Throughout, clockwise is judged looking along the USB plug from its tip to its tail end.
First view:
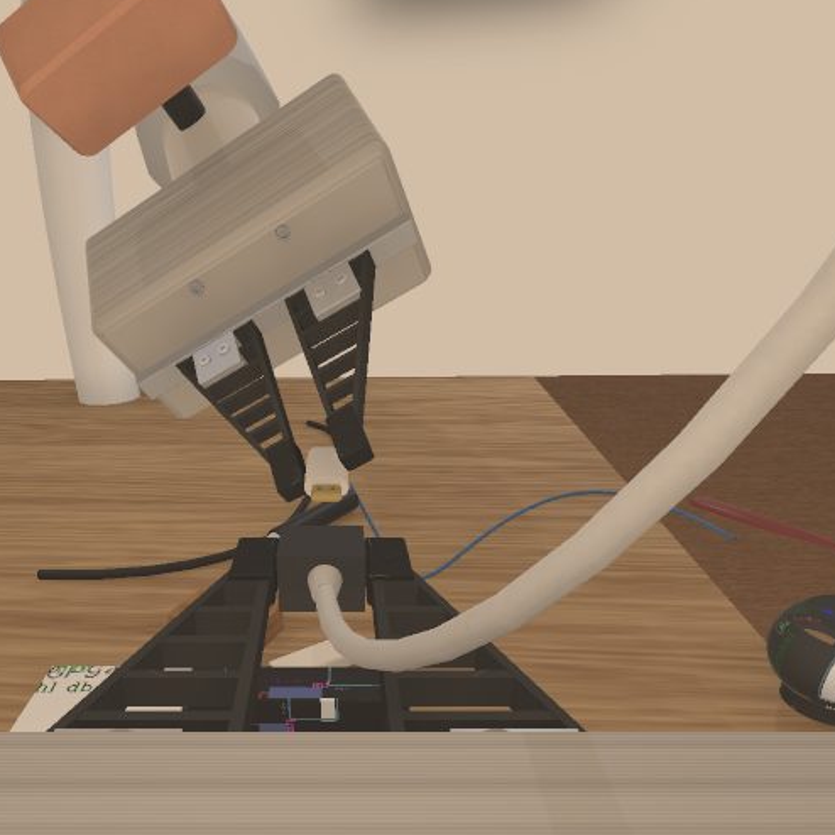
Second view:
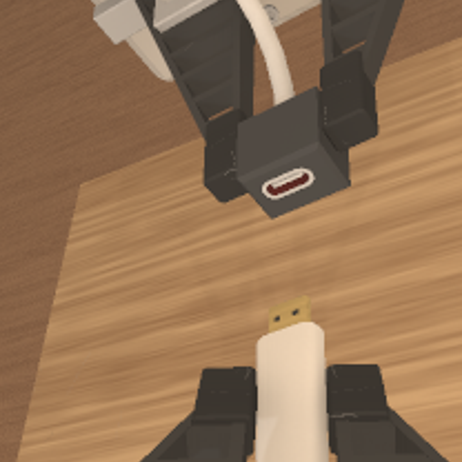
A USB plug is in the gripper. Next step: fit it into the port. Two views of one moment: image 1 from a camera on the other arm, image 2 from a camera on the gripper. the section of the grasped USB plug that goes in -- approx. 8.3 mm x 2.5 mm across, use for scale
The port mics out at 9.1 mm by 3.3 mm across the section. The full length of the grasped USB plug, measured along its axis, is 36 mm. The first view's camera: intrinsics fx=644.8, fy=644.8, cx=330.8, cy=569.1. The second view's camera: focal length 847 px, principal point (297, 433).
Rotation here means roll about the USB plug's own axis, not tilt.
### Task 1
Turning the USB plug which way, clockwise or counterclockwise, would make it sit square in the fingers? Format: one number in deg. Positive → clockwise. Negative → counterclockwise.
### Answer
-29
